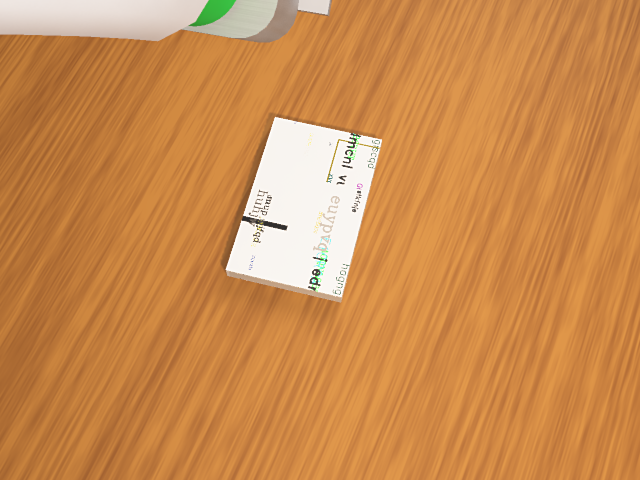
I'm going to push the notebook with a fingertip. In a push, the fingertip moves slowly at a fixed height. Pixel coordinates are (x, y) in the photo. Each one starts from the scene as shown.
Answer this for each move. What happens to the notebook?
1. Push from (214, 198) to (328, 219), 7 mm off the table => It slides, and turns counterclockwise by about 15° (seen from above).
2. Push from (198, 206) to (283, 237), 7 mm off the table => It slides, and turns counterclockwise by about 25° (seen from above).
